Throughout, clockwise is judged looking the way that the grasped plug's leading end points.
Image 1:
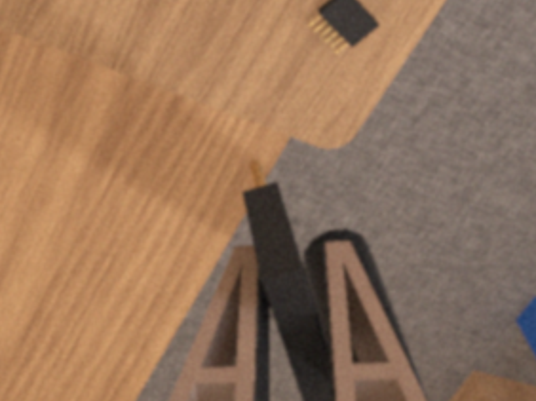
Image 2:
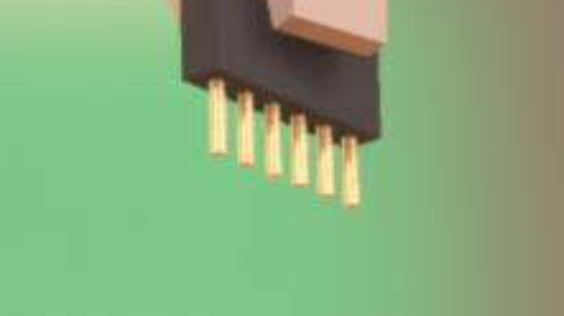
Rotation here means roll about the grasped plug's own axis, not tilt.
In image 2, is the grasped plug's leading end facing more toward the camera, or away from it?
Toward
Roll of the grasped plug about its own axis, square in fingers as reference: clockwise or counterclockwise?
Counterclockwise
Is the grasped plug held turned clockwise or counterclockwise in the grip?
Counterclockwise
